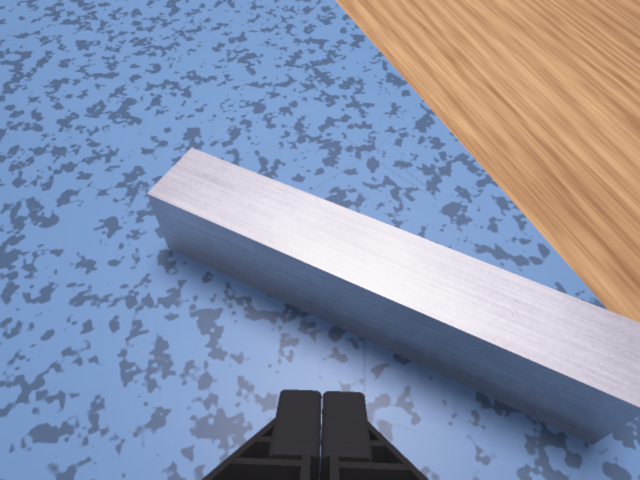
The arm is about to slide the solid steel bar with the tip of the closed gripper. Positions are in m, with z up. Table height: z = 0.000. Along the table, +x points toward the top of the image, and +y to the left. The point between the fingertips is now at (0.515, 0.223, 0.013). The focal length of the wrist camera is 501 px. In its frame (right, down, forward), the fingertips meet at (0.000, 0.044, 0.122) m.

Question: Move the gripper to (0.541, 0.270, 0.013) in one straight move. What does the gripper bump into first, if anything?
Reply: Nothing

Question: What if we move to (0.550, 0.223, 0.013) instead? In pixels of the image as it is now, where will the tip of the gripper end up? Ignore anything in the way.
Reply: (321, 299)
